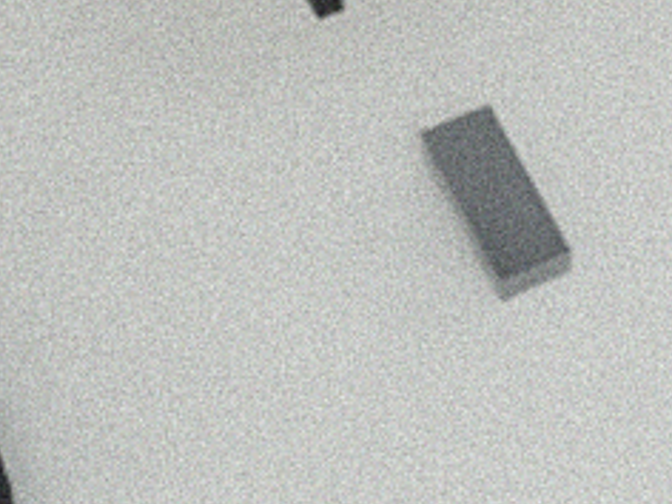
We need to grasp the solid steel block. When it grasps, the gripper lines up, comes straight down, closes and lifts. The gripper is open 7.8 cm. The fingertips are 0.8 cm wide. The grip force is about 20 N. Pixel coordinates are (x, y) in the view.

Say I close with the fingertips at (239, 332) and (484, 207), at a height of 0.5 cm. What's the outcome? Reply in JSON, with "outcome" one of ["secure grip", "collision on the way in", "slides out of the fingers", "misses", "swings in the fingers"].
{"outcome": "collision on the way in"}
